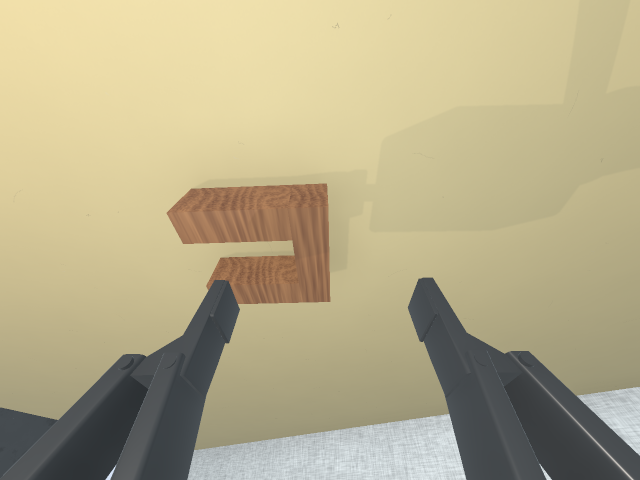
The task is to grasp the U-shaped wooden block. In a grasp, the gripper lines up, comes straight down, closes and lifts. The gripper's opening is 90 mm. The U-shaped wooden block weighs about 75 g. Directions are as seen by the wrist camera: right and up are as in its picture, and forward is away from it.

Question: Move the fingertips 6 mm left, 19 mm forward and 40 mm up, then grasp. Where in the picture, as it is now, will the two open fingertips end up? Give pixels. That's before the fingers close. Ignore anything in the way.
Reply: [237, 219] and [389, 217]

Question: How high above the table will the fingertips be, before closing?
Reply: 17 mm

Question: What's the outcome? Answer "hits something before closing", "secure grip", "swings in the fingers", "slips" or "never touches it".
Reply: hits something before closing
